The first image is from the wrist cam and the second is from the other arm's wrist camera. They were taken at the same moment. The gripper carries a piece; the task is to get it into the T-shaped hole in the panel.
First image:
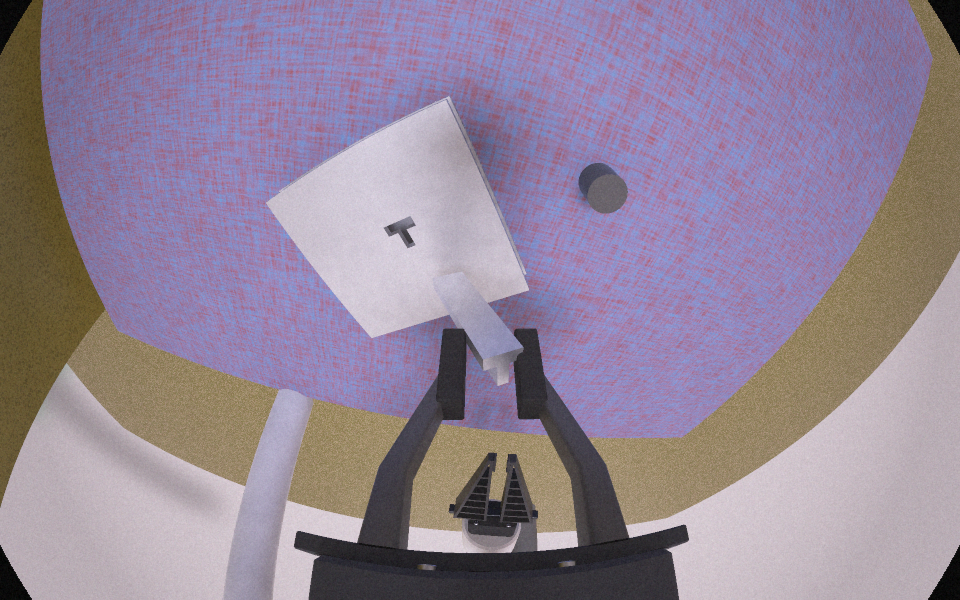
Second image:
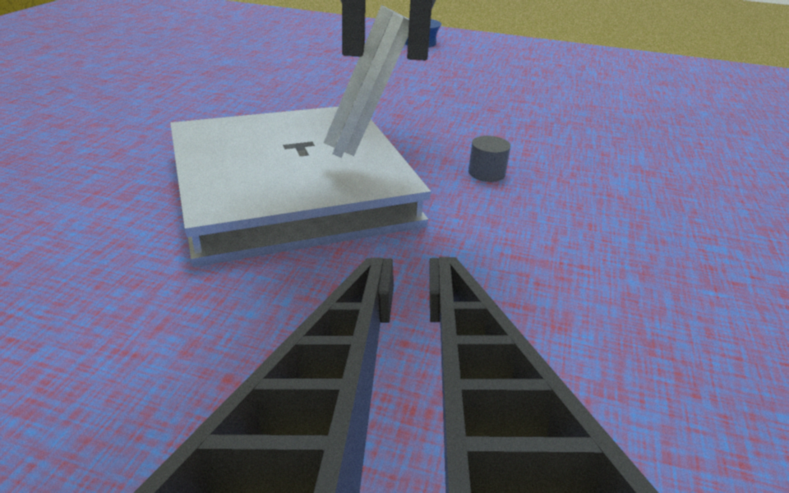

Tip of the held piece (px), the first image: [448, 288]
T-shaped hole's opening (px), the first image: [404, 234]
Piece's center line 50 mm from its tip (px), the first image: [483, 340]
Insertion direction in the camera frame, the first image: [0.00, -0.65, 0.76]
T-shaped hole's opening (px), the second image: [301, 149]
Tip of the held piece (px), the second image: [338, 151]
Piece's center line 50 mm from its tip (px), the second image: [379, 55]
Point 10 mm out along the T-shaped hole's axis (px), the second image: [300, 132]
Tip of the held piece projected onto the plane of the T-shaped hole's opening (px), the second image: [338, 174]
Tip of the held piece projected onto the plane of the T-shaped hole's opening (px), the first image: [450, 273]

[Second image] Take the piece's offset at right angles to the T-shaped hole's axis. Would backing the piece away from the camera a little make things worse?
No

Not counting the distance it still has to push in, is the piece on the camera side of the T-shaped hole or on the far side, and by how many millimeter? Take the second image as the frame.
On the camera side, 29.9 mm.

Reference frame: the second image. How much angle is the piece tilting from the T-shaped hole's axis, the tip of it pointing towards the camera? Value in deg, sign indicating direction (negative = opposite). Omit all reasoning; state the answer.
6

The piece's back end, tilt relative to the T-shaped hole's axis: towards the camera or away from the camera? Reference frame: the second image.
Away

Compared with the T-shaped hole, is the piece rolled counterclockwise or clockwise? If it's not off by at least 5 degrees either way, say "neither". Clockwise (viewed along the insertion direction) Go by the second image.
Clockwise

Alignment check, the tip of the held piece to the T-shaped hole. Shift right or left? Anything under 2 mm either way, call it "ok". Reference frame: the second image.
Left

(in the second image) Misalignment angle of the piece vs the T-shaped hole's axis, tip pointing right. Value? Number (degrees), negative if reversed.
-24

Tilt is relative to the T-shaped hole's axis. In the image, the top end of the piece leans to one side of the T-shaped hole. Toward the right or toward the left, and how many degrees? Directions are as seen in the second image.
Toward the right, 24°
